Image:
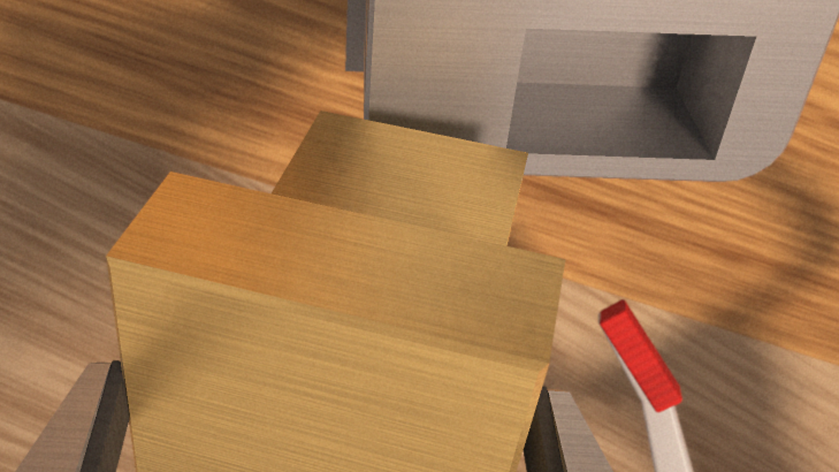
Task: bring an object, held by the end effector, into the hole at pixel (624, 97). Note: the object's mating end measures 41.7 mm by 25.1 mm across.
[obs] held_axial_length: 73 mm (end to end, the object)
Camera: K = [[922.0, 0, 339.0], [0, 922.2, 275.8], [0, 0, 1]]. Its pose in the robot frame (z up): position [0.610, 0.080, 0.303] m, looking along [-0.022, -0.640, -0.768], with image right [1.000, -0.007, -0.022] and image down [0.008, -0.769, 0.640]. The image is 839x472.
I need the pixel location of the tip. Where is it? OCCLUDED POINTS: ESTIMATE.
[415, 183]
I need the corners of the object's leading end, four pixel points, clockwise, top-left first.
[320, 110], [528, 152], [505, 253], [315, 210]
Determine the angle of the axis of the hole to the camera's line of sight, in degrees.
32
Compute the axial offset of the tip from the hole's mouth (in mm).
12.7
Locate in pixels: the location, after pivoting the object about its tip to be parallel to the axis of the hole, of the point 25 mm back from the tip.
[420, 260]
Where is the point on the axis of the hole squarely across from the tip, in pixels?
[639, 129]
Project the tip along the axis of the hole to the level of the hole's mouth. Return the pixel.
[412, 150]
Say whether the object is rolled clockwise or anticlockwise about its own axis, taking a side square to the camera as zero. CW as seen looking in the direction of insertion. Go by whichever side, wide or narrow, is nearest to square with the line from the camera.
anticlockwise
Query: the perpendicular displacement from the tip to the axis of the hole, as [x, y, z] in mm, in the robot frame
[42.9, 13.0, 0.0]
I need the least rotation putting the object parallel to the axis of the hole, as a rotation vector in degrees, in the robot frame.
[0, 15, 0]
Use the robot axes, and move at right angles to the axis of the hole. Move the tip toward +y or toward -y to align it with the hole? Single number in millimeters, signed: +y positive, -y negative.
13.0
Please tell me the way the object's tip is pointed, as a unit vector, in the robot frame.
[0.25, 0.00, -0.97]
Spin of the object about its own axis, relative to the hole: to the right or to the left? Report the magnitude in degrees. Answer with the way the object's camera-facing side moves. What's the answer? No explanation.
2° right
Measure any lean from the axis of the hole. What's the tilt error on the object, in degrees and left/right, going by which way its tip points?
14° right
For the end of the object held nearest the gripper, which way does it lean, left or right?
left
